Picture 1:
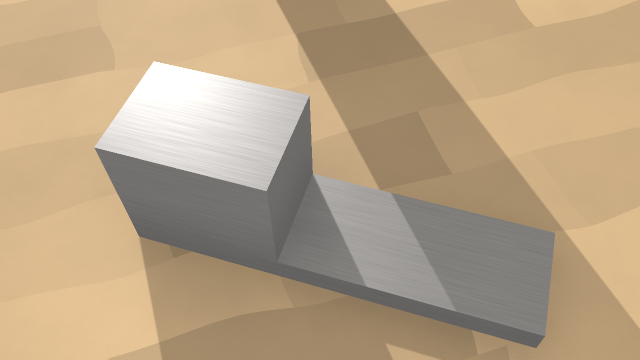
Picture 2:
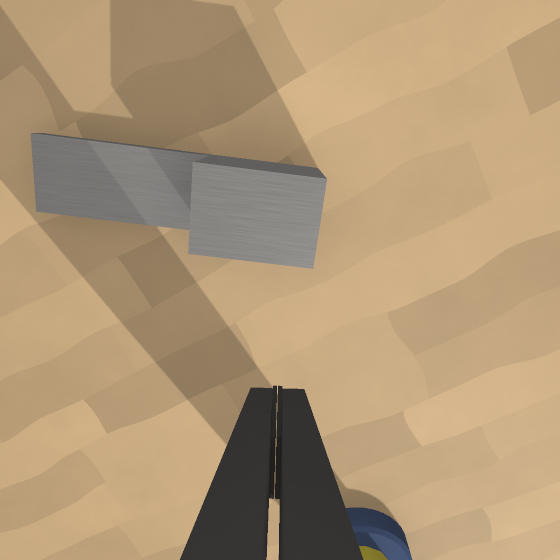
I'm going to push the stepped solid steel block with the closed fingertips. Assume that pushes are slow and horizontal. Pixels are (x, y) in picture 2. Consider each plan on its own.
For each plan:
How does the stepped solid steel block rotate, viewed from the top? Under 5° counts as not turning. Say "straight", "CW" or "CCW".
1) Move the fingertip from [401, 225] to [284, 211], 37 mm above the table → straight
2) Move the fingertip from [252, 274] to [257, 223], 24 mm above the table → CCW
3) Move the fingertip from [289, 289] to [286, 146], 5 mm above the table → CCW
